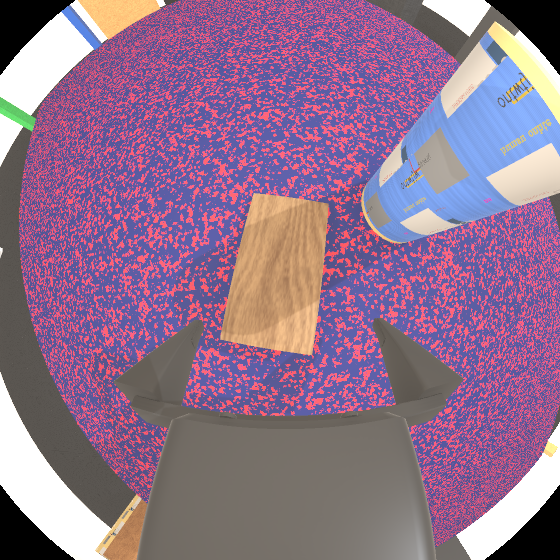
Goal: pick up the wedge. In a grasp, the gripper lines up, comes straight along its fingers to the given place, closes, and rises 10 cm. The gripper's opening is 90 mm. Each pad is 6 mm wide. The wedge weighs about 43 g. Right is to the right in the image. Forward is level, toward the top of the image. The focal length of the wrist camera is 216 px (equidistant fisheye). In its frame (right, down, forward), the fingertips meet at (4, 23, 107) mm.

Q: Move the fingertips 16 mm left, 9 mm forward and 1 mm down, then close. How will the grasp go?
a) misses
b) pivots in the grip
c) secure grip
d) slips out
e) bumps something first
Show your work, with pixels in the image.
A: Open fingertips: (177, 305) and (344, 305)
Their height above the table: 29 mm
Way in: clear.
Between the pads: nothing. They close 6 mm to the side of it.
Answer: a

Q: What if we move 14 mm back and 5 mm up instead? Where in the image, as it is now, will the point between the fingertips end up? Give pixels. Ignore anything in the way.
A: (288, 354)
